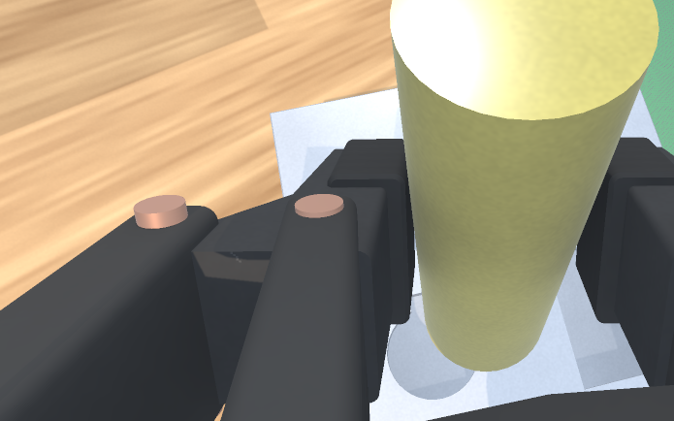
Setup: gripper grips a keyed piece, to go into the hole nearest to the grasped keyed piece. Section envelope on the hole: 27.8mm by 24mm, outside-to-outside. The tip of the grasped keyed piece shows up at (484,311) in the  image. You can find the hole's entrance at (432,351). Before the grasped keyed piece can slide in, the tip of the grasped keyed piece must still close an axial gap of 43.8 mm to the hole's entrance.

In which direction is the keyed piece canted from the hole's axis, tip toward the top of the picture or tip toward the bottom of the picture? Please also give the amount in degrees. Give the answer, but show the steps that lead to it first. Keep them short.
Tip at (484,311)
50 mm back along its center line: (501,177)
If it were straight, that would be at (518,250)
The difference has a component of 75.3 px toward the top of the picture
At about 7.73 px/mm, that's 75.3 / 7.73 = 9.7 mm
Its back end leans asin(9.7 / 50) = 11° that way, so its tip points toward the bottom of the picture
Answer: Down, 11°
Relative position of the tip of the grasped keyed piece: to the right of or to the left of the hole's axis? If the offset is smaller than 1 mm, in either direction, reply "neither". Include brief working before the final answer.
Tip at (484,311), hole at (432,351)
Gap along the axis ≈ 43.8 mm
Pushed straight in, it lands at (470,335)
Its miss has a component of 37.8 px to the right
Scale that way ≈ 3.8 px/mm
Offset = 37.8 / 3.8 = 9.9 mm
Answer: Right
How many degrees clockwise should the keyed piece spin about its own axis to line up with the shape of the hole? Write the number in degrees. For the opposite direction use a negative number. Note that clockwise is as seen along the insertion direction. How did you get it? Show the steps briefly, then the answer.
Across its tip, its midline runs from (424,311) to (543,311)
Matched to the hole, that would run from (426,324) to (540,298)
So it's rolled about 13° clockwise
Answer: -13
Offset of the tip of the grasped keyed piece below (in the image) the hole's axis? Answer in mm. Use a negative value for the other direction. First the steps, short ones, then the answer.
Tip at (484,311), hole at (432,351)
Gap along the axis ≈ 43.8 mm
Pushed straight in, it lands at (470,335)
Its miss has a component of 15.9 px toward the top of the picture
Scale that way ≈ 3.89 px/mm
Offset = 15.9 / 3.89 = 4.1 mm
Answer: -4.1
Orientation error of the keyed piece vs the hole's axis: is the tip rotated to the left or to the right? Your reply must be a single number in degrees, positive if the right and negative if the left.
2
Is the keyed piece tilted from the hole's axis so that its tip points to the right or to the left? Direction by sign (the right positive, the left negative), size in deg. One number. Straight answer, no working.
2
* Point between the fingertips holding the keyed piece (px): (496,206)
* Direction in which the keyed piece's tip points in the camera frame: [0.01, 0.51, 0.86]
